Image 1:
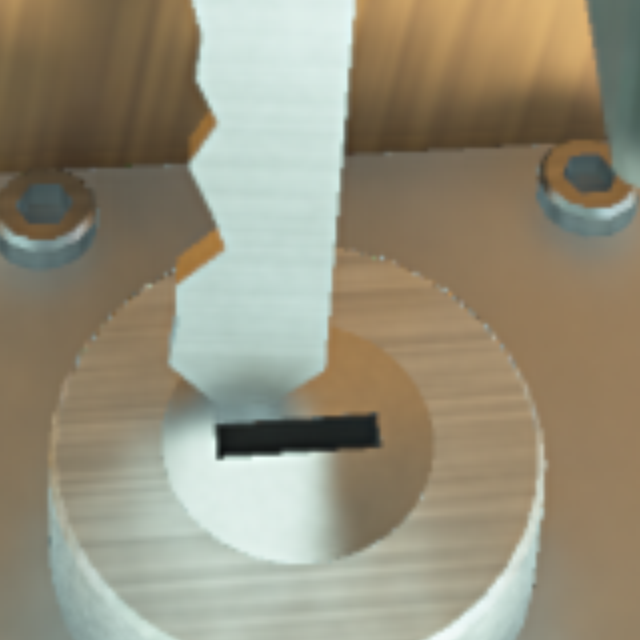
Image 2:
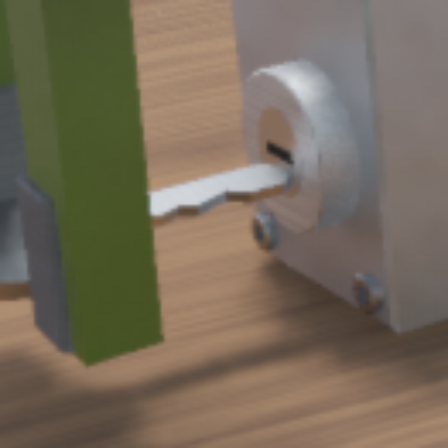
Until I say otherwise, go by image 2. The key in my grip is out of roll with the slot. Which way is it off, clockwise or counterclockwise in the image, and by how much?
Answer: Clockwise, by 6°.
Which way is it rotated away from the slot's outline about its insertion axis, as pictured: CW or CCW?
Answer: CW
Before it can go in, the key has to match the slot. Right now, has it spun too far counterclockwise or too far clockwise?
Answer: clockwise
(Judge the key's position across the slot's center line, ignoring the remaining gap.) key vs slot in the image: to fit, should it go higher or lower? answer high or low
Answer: high
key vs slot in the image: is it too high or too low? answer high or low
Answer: low
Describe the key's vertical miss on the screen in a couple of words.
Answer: Too far down
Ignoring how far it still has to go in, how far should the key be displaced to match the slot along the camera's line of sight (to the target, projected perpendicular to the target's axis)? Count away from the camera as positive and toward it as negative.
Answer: +2 mm
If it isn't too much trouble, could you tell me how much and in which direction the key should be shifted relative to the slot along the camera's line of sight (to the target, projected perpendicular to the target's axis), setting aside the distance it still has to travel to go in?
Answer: 2 mm away from the camera
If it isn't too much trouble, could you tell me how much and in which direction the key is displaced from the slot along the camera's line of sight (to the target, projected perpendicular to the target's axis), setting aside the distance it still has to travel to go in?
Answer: 2 mm toward the camera
